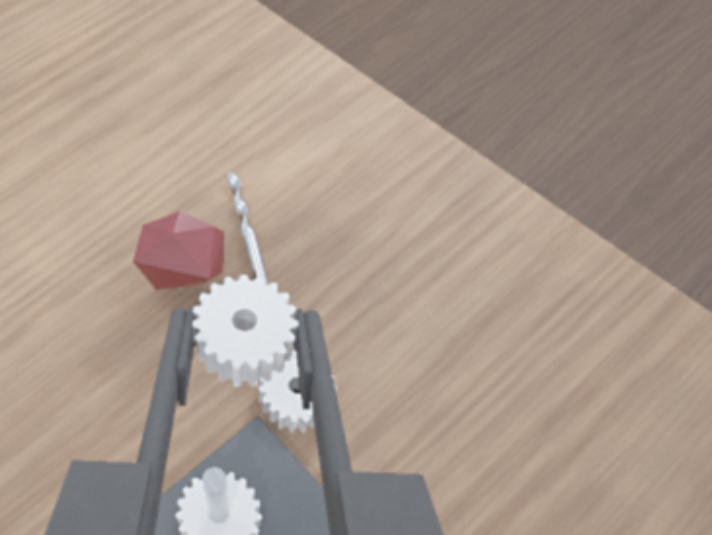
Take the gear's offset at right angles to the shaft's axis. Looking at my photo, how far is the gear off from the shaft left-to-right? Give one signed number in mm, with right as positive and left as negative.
+10 mm
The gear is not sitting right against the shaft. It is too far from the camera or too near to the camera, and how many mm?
Too far from the camera, by 36 mm.
